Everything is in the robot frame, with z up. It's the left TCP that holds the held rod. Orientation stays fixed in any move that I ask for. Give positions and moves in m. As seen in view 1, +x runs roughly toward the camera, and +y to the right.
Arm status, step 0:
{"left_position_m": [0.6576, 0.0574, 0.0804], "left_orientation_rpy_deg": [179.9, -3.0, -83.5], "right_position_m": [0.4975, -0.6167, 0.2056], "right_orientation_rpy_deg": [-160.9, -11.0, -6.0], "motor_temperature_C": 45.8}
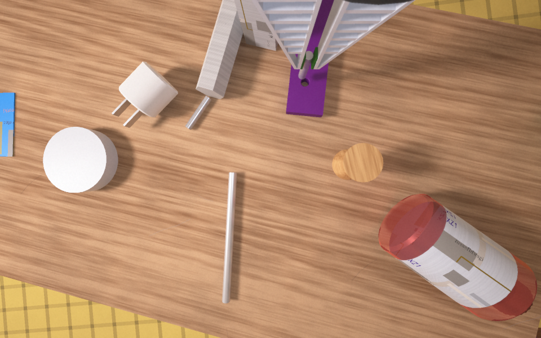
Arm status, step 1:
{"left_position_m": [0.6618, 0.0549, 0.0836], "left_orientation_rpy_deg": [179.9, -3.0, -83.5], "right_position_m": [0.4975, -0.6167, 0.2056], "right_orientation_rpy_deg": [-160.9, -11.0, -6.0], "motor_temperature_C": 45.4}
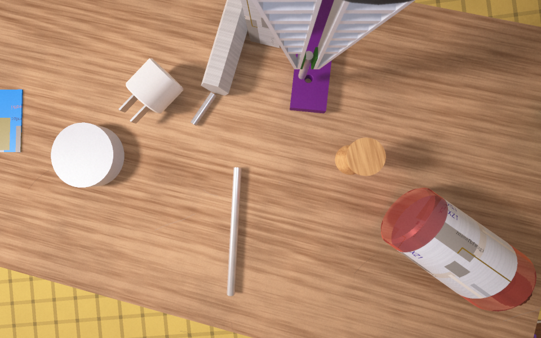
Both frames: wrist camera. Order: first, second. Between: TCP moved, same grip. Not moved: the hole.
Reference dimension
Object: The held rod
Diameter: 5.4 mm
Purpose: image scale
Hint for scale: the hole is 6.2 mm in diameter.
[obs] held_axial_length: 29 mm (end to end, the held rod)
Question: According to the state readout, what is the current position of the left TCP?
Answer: [0.6618, 0.0549, 0.0836]
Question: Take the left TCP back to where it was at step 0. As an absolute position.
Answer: [0.6576, 0.0574, 0.0804]
